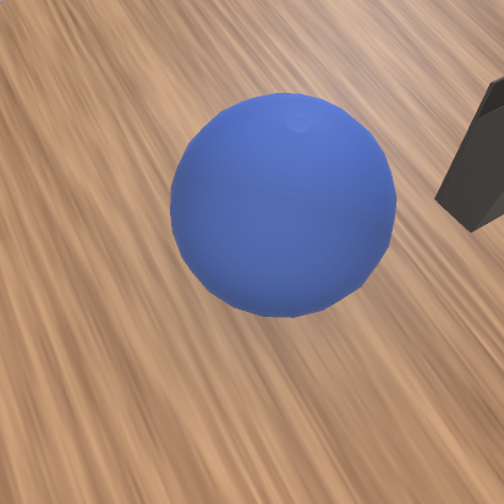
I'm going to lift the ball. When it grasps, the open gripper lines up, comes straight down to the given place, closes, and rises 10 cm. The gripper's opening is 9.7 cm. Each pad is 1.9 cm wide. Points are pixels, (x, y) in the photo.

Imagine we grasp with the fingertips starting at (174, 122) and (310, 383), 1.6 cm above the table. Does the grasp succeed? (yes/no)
yes
